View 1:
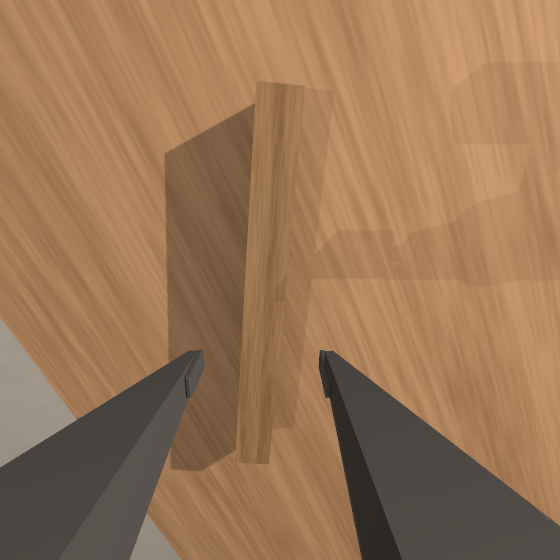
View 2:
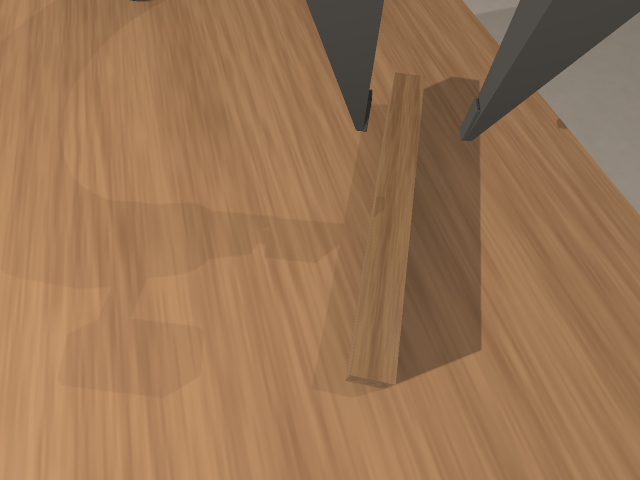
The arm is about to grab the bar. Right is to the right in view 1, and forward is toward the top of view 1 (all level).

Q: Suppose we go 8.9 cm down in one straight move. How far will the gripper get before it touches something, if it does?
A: About 8.4 cm
